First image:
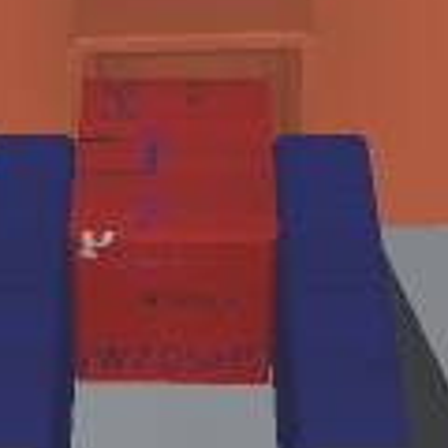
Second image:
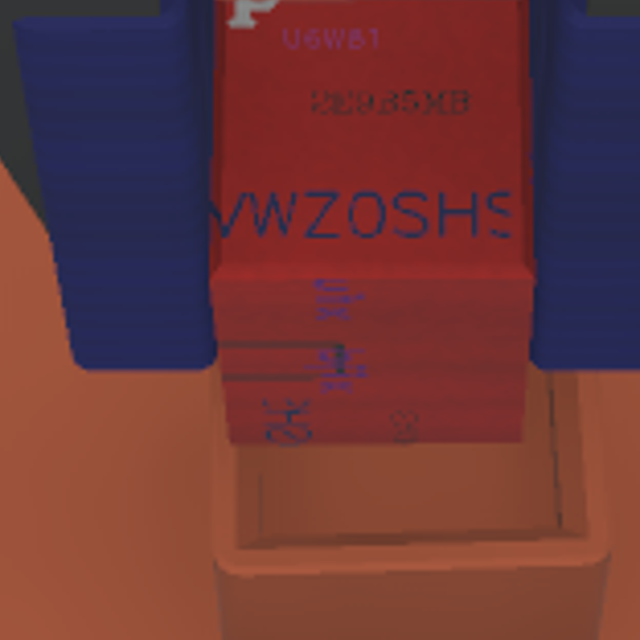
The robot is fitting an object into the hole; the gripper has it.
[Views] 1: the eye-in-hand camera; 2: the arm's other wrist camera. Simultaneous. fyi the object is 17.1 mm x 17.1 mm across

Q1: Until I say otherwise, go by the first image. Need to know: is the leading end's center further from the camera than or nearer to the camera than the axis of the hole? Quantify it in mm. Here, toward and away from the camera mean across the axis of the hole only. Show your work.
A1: The first image: leading end at (175, 149), hole at (194, 142)
The second image: leading end at (375, 315), hole at (406, 386)
Let g be the gap along the axis, d the offset away from the first image's camera, and s the offset to the right in the first image
s ≈ -1.8 mm
In the first image it looks 0.6 mm out along the axis: 0.54 g + 0.84 d + 0.01 s = 0.6
In the second image it looks 4.2 mm out along the axis: 0.44 g - 0.9 d + 0.03 s = 4.2
Solving: g = 4.8 mm, d = -2.4 mm
Answer: Nearer, 2.4 mm

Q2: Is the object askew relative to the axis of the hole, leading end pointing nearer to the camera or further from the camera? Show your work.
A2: If it were straight, the object would be seen about 33° from end-on
It's seen about 36° from end-on
Its rear end leans 36 - 33 = 3° further from the camera, so its leading end points nearer to the camera
Answer: Nearer

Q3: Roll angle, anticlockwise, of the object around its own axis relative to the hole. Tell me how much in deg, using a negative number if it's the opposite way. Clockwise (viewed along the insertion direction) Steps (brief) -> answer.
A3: Across its leading end, its midline runs from (92, 149) to (259, 150)
Matched to the hole, that would run from (92, 151) to (259, 147)
So it's rolled about 2° clockwise
Answer: -2

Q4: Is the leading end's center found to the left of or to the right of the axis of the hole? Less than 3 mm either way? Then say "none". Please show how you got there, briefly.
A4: Leading end at (175, 149), hole at (194, 142)
Gap along the axis ≈ 4.9 mm
Pushed straight in, it lands at (175, 122)
Its miss has a component of 18.6 px to the left
Scale that way ≈ 10.22 px/mm
Offset = 18.6 / 10.22 = 1.8 mm
Answer: none

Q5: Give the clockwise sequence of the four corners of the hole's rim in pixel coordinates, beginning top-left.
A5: (97, 66), (286, 60), (286, 215), (108, 220)

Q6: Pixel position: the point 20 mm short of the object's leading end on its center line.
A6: (173, 285)

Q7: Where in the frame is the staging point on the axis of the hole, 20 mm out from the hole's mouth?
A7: (196, 264)

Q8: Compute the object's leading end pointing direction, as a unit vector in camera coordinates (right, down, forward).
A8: [0.02, -0.63, 0.78]

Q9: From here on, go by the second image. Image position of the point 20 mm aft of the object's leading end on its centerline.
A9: (372, 163)

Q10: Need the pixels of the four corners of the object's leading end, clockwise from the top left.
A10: (245, 197), (506, 196), (511, 438), (240, 438)

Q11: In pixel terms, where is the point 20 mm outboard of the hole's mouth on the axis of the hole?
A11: (408, 226)

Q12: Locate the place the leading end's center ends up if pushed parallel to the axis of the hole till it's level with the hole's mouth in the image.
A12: (375, 352)

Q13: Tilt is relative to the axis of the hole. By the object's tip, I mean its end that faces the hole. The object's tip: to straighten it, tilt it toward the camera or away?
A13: Toward, by 3°.
